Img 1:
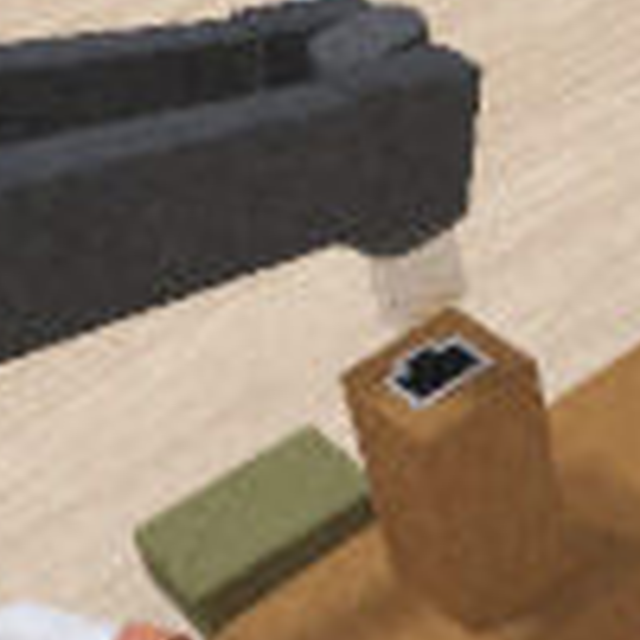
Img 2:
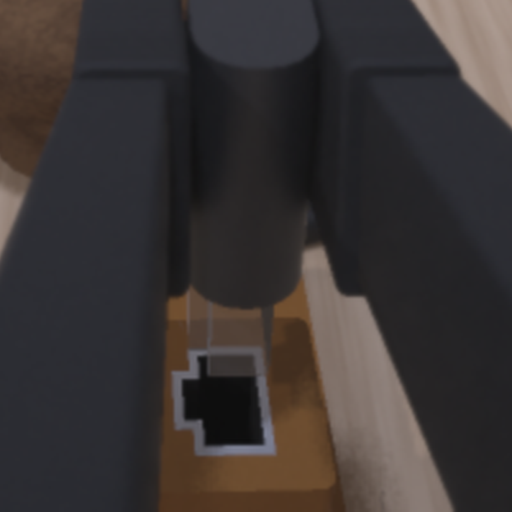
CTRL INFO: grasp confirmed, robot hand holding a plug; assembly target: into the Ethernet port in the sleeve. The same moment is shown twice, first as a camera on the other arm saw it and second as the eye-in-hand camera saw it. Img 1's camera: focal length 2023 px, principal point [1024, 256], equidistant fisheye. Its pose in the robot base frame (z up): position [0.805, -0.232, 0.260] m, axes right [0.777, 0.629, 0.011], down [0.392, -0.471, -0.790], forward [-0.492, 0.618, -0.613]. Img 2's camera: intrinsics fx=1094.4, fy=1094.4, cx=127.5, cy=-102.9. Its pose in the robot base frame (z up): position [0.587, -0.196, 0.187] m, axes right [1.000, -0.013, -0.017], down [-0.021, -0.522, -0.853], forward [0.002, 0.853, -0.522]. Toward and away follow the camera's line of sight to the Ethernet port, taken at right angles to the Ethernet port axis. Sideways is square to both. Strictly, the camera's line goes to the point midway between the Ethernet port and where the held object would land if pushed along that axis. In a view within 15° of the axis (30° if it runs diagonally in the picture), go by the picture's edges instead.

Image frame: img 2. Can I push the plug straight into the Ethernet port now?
Yes. It's lined up and straight, so slide it straight in.
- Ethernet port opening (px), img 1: [437, 371]
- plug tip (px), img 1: [423, 306]
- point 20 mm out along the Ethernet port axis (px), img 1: [414, 266]
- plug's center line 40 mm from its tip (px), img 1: [375, 75]
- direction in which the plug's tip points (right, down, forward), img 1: [-0.01, 0.79, 0.61]
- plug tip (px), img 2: [234, 332]
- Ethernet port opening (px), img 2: [229, 398]
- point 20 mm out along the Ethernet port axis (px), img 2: [235, 289]
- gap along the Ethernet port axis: 12.6 mm
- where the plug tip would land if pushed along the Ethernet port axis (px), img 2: [231, 398]
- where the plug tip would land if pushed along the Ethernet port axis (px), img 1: [438, 372]
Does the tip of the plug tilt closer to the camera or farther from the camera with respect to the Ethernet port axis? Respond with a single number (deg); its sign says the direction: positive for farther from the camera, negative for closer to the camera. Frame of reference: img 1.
0
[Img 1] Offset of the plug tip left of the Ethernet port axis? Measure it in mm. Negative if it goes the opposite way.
-0.1
